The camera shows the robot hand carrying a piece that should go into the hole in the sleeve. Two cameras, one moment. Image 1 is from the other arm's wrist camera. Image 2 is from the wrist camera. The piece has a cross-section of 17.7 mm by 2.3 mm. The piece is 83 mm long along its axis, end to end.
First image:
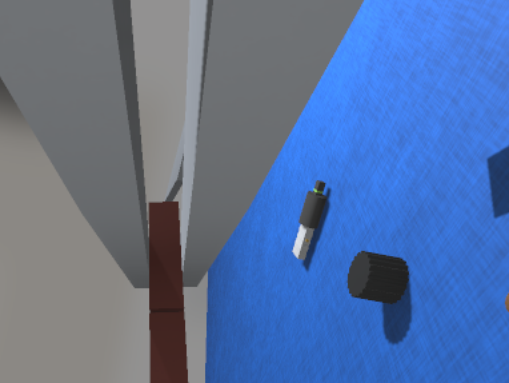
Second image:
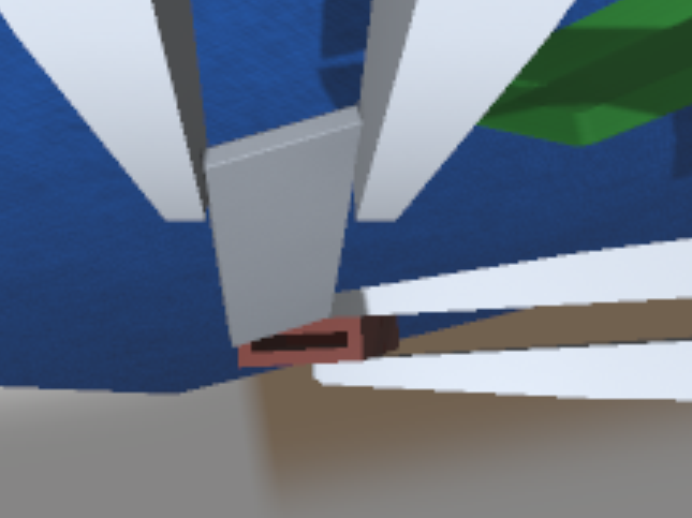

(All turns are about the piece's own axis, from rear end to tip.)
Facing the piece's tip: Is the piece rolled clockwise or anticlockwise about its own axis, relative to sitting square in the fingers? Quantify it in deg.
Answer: clockwise, 17.6 degrees
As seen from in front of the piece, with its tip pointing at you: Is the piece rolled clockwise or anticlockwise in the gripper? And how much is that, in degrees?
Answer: clockwise, 17.6 degrees
